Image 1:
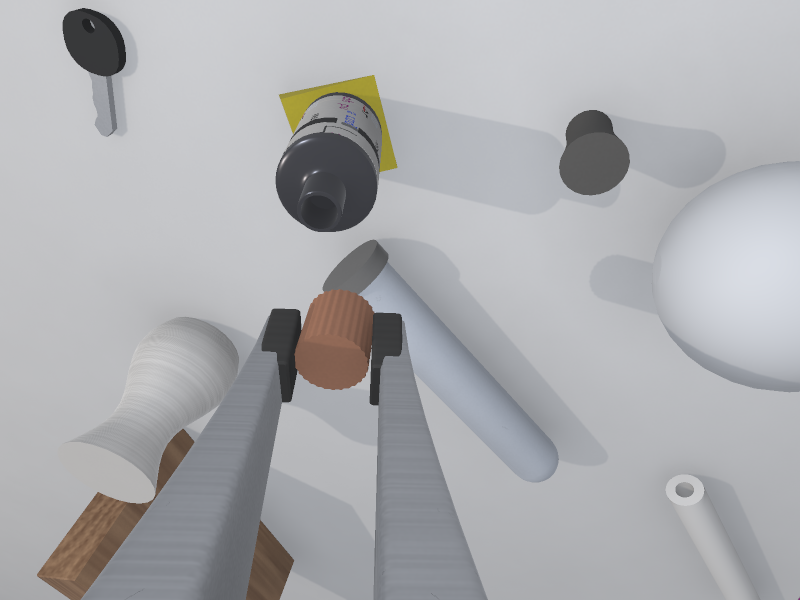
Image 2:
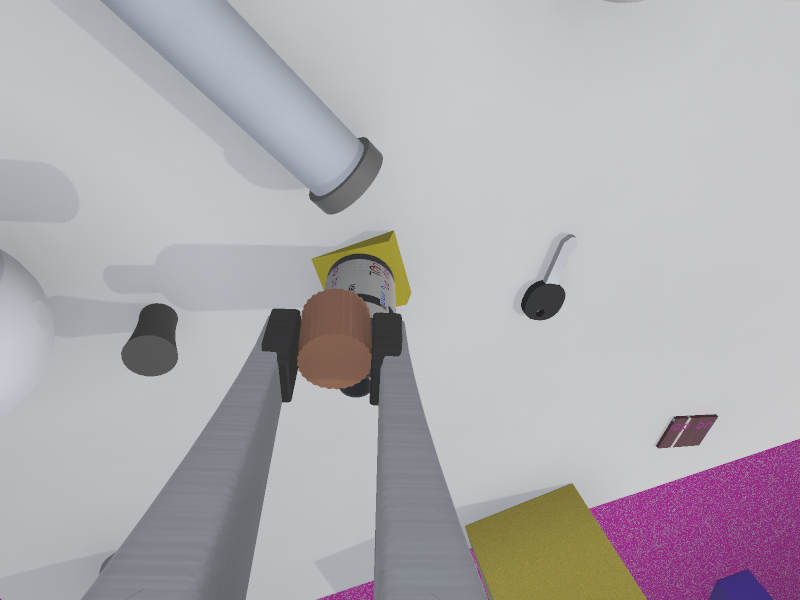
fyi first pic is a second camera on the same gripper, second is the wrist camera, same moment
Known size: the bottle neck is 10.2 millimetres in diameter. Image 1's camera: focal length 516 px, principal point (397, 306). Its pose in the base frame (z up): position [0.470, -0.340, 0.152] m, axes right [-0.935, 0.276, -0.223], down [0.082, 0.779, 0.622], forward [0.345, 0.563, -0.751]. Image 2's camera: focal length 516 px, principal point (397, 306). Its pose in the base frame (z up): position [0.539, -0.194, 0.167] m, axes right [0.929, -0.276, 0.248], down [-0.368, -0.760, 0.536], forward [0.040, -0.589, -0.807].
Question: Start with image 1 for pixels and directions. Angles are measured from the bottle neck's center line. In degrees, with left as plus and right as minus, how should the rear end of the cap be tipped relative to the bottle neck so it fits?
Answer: -3°
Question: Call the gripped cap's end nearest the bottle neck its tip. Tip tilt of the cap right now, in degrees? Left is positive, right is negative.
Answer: -3°
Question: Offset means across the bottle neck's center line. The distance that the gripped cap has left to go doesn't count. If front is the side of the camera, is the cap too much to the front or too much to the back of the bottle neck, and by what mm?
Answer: Too much to the back, 26.0 mm.
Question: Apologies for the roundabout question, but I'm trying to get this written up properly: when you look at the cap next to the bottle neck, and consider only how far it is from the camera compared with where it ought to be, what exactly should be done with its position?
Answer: Move it closer to the camera
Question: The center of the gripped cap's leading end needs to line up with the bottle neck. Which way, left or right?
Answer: left
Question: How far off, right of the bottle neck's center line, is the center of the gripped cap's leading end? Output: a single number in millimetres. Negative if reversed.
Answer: 10.2
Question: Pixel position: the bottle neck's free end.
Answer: (319, 212)
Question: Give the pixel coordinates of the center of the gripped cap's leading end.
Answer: (341, 317)
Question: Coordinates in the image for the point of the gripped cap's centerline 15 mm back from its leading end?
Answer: (332, 356)
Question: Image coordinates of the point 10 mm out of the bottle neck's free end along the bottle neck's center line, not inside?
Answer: (313, 233)
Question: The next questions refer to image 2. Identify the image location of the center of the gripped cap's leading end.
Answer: (336, 316)
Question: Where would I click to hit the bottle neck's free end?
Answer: (355, 385)
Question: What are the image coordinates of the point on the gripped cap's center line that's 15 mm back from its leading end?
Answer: (335, 356)
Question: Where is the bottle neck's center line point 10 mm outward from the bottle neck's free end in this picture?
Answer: (354, 412)
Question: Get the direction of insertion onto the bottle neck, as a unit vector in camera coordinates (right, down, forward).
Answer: [-0.03, -0.60, 0.80]
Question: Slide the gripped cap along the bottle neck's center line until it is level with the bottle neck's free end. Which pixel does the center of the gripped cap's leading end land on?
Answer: (336, 309)
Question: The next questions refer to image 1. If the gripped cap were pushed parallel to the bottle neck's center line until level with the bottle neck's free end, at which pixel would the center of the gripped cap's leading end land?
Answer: (342, 310)
